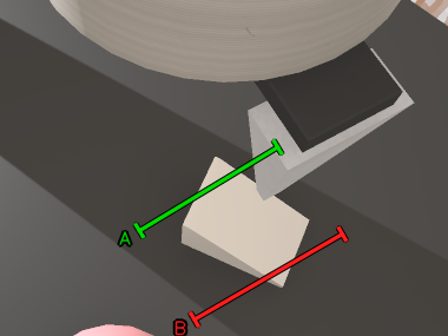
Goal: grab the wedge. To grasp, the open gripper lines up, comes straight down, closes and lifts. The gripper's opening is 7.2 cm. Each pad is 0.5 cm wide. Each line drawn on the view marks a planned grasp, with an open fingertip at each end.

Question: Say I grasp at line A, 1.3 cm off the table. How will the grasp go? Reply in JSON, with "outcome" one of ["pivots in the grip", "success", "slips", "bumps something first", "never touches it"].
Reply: {"outcome": "slips"}
